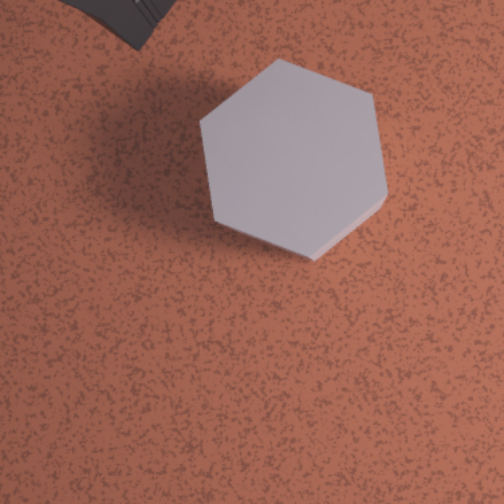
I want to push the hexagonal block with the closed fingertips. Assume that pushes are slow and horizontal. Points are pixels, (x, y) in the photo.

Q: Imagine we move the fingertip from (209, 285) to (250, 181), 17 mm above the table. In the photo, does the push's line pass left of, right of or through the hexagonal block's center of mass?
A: Left of it

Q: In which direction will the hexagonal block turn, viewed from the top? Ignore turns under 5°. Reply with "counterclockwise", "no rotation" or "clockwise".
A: clockwise
